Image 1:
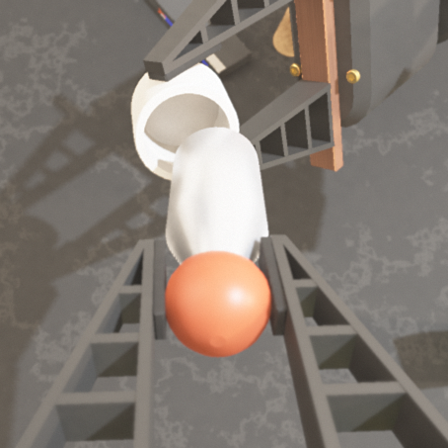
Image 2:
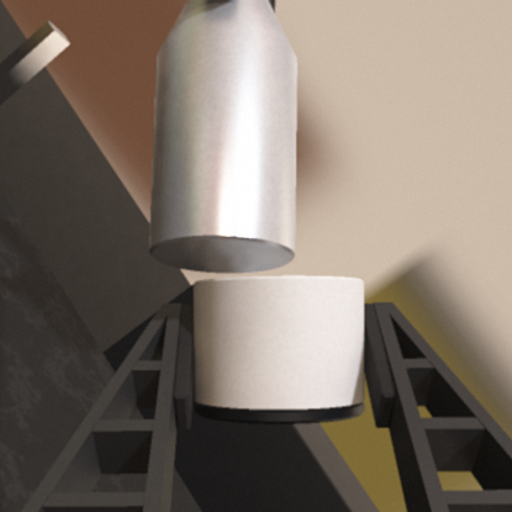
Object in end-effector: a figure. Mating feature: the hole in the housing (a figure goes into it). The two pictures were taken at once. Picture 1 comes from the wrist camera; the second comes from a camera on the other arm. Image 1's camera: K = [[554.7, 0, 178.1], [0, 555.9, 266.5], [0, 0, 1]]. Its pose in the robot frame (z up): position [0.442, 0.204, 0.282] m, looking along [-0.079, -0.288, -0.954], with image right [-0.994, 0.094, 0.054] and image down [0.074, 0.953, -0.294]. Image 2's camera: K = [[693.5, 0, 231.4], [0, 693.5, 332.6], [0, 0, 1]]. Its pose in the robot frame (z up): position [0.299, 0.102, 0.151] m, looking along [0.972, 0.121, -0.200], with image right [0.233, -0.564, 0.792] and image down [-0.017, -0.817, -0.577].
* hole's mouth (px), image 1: (187,136)
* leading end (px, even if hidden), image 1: (215,166)
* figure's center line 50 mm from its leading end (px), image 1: (216,271)
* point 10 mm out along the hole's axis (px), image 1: (191,151)
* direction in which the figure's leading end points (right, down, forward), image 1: [0.05, -0.62, 0.78]
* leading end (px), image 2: (222,257)
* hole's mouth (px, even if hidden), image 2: (277,281)
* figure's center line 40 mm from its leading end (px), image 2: (227,43)
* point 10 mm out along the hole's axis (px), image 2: (277,226)
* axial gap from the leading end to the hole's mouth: 3.8 mm
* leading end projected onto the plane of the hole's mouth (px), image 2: (222,279)
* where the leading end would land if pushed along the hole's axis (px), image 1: (213,160)

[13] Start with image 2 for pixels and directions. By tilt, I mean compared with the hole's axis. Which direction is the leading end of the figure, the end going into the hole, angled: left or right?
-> left

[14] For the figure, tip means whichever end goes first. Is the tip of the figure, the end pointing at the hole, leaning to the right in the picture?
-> No

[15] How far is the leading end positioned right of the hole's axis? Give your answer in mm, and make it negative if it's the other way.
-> -9.9

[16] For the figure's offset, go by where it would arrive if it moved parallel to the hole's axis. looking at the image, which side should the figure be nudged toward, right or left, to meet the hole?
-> right

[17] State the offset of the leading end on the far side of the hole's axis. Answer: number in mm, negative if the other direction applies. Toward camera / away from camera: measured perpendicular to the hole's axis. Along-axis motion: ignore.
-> -6.2

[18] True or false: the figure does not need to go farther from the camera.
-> False

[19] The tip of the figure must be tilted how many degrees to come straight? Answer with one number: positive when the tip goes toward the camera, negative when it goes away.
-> -8.7°

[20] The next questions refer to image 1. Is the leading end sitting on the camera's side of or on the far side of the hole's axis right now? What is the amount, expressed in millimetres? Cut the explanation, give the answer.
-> far side, 10.4 mm

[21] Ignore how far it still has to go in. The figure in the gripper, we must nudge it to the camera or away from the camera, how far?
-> To the camera, 10.4 mm.
